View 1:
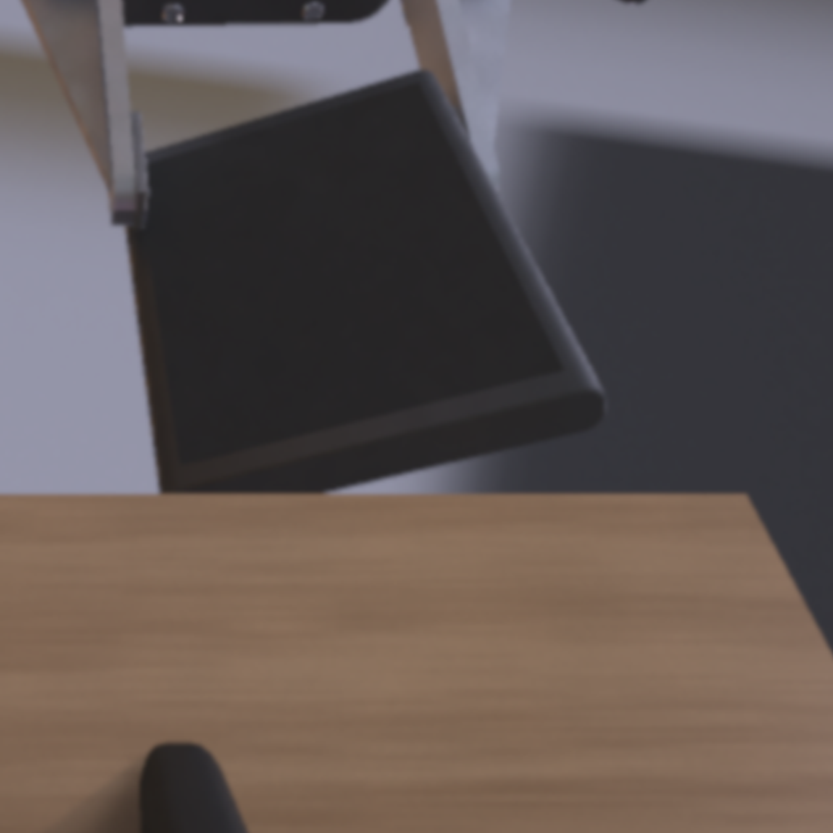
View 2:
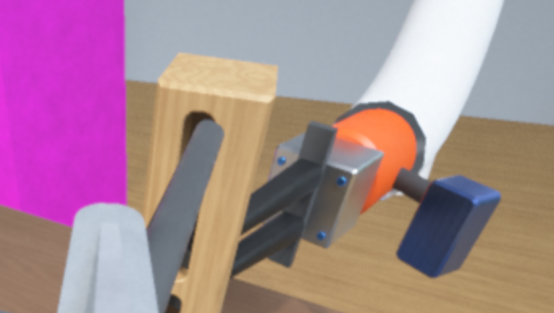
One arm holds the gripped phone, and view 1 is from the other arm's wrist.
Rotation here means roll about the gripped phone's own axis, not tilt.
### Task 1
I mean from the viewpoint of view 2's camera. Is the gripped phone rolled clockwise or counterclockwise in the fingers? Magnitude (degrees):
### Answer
Clockwise, 18 degrees

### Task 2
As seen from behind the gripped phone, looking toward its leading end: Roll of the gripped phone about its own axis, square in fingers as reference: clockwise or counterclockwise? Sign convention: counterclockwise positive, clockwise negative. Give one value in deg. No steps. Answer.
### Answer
-18

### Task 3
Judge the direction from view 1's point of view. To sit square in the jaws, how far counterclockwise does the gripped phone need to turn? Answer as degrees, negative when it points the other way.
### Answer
-18
